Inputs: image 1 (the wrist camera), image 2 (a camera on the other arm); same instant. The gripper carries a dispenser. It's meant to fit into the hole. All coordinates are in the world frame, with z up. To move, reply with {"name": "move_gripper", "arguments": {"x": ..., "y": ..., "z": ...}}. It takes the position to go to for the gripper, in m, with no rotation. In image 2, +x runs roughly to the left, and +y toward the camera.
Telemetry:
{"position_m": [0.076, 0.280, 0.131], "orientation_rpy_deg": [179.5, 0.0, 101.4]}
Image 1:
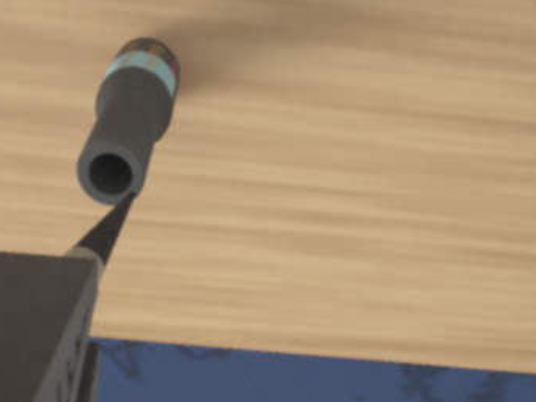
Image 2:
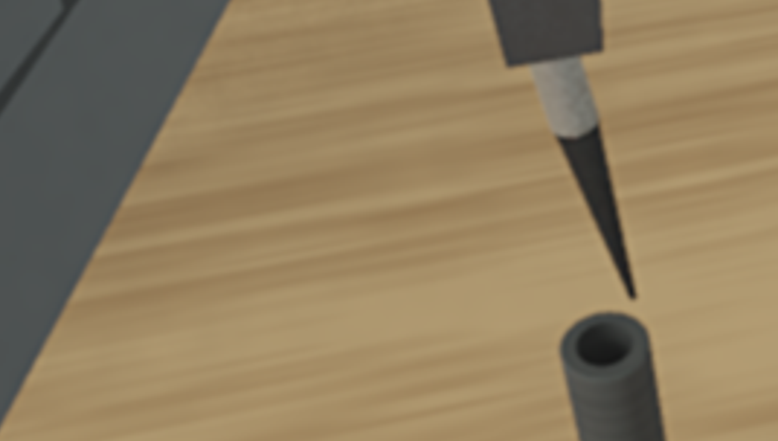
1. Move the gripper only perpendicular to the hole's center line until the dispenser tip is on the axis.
{"name": "move_gripper", "arguments": {"x": 0.081, "y": 0.281, "z": 0.131}}
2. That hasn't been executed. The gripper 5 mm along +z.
{"name": "move_gripper", "arguments": {"x": 0.076, "y": 0.280, "z": 0.136}}
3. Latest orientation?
[179.5, 0.0, 101.4]
